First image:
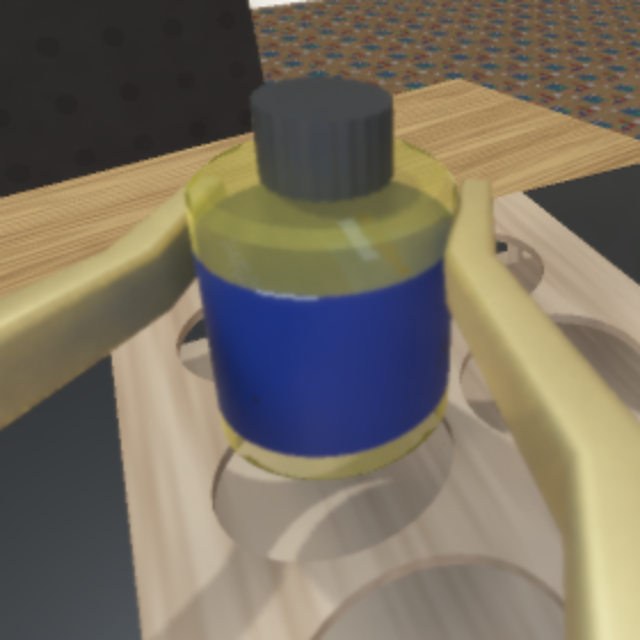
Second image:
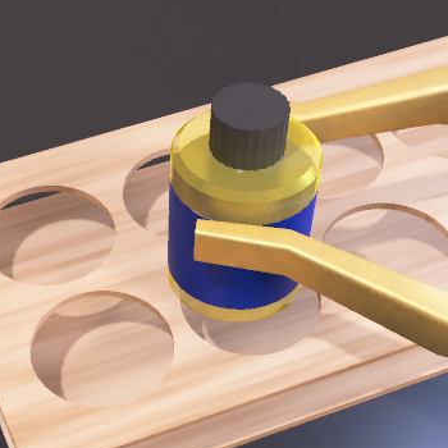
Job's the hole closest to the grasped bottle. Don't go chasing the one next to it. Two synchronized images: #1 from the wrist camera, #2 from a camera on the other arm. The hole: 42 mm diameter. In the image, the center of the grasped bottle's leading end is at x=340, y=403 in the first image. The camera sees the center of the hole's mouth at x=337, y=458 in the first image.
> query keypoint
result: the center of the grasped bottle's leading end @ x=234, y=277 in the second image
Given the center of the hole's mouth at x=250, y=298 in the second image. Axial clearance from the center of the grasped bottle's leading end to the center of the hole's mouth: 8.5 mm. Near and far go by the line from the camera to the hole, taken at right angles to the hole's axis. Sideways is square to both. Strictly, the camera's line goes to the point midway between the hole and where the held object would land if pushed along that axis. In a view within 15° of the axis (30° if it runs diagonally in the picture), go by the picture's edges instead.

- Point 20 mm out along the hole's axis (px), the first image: x=322, y=374
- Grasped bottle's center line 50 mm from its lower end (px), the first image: x=326, y=151
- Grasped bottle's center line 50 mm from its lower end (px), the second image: x=248, y=134
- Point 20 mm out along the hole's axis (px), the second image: x=255, y=253
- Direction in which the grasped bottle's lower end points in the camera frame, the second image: [0.00, 0.60, 0.80]
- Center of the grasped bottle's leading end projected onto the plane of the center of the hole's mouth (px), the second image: x=232, y=296
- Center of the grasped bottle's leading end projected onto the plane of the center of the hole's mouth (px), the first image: x=346, y=436

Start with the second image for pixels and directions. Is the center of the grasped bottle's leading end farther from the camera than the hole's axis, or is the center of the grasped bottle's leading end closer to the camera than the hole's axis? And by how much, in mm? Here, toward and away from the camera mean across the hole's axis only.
0 mm

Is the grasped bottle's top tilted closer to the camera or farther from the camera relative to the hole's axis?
Farther
